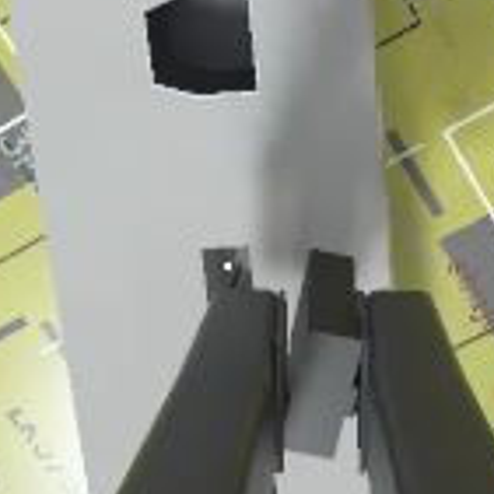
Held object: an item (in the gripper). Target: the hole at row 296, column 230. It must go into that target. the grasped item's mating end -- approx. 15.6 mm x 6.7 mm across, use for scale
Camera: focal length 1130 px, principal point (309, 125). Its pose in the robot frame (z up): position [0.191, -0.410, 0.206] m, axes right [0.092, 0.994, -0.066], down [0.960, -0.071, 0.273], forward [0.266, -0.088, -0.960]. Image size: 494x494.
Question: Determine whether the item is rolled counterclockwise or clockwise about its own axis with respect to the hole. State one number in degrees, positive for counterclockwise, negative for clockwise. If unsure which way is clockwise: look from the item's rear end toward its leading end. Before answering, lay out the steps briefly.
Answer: Across its leading end, its midline runs from (299, 294) to (342, 303)
Matched to the hole, that would run from (299, 300) to (343, 296)
So it's rolled about 17° clockwise
Final answer: -17
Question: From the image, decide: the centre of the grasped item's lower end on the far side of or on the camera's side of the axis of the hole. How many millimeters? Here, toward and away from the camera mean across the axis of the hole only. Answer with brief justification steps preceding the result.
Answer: Leading end at (321, 298), hole at (230, 296)
Gap along the axis ≈ 3.1 mm
Pushed straight in, it lands at (322, 290)
Its miss has a component of 26.0 px towards the camera
Scale that way ≈ 5.92 px/mm
Offset = 26.0 / 5.92 = 4.4 mm
Final answer: 4.4 mm to the camera's side
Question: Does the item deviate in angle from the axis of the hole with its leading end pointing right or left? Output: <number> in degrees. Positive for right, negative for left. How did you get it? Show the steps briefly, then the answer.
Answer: Leading end at (321, 298)
20 mm back along its center line: (320, 360)
If it were straight, that would be at (313, 361)
The difference has a component of 7.4 px right
At about 7.43 px/mm, that's 7.4 / 7.43 = 1.0 mm
Its rear end leans asin(1.0 / 20) = 3° that way, so its leading end points left
Final answer: -3
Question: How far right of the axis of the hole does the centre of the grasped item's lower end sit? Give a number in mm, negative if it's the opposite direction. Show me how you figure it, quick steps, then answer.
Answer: Leading end at (321, 298), hole at (230, 296)
Gap along the axis ≈ 3.1 mm
Pushed straight in, it lands at (322, 290)
Its miss has a component of 88.3 px right
Scale that way ≈ 6.45 px/mm
Offset = 88.3 / 6.45 = 13.7 mm
Final answer: +13.7
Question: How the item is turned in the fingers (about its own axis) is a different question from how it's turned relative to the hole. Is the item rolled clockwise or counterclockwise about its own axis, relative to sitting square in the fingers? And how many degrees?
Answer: 12 degrees clockwise
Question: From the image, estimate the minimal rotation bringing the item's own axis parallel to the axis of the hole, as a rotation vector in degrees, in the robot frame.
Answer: [3, 0, 0]
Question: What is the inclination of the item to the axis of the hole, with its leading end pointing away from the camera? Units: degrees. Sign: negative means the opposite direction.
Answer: +1
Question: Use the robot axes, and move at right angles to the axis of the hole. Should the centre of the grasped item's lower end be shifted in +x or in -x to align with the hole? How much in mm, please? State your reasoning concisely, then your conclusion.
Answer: Move right ≈ -13.7 mm, along [0.30, 0.95, 0.00]
Move away from the camera ≈ 4.4 mm, along [0.95, -0.30, 0.00]
x: -13.7 × 0.3 + 4.4 × 0.95 = 0.1 mm
Final answer: 0.1 mm +x
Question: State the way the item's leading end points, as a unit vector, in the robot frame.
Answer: [0.00, -0.05, -1.00]
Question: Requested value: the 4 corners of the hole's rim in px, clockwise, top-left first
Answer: (200, 248), (248, 245), (259, 342), (213, 345)
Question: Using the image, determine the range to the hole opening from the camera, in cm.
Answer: 17.8 cm
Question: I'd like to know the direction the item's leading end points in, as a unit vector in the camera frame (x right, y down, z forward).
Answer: [0.01, -0.27, 0.96]
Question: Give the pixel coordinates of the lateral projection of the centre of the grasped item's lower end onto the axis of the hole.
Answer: (227, 304)
